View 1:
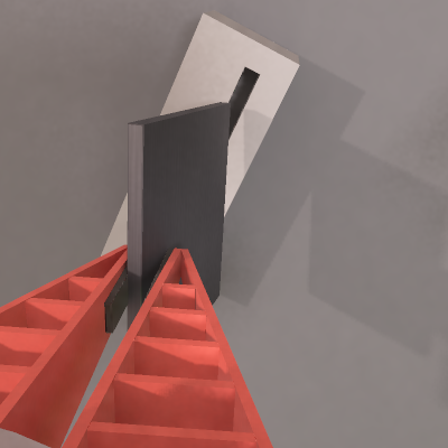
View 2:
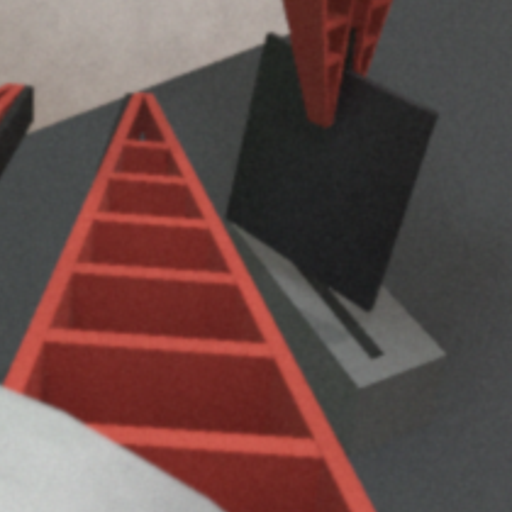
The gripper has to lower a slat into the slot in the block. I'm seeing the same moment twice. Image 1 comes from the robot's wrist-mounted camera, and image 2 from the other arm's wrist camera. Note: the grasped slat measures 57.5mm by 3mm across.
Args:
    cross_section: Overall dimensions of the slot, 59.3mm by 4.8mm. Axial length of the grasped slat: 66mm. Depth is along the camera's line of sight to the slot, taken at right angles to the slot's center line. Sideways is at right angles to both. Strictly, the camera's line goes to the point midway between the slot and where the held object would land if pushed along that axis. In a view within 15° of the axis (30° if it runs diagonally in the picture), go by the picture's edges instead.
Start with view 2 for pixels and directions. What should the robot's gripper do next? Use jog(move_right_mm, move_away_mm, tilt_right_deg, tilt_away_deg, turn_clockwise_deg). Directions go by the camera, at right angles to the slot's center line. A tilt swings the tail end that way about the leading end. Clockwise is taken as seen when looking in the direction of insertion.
jog(10.4, -1.6, -9, -5, 23)
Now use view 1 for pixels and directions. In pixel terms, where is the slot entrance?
[209, 162]
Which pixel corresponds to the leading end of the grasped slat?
[220, 203]
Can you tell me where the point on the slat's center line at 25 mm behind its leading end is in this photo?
[195, 224]
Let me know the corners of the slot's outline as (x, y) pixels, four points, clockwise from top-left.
[245, 66], [260, 74], [178, 246], [164, 240]
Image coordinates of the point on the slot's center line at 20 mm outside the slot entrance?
[201, 180]
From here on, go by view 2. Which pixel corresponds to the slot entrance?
[325, 293]
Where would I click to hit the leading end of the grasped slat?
[294, 261]
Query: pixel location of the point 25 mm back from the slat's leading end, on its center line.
[313, 194]
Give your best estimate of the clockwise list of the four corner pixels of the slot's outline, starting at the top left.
[274, 242], [287, 238], [385, 354], [371, 360]
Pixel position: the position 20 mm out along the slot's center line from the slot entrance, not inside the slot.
[330, 243]
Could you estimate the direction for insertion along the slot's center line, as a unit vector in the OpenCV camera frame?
[-0.02, 0.87, 0.50]
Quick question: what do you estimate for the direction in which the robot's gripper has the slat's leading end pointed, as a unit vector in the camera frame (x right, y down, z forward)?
[-0.19, 0.88, 0.44]
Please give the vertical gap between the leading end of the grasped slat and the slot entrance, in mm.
10.2
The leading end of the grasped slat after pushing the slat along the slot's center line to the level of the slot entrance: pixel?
[293, 287]
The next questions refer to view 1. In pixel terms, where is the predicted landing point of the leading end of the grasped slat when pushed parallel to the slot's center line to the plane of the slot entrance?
[223, 193]
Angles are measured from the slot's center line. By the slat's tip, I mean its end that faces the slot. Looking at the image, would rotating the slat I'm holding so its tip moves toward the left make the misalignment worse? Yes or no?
No
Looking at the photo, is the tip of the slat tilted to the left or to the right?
To the right.
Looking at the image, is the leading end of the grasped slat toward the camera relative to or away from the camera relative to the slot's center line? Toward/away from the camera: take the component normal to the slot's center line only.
away
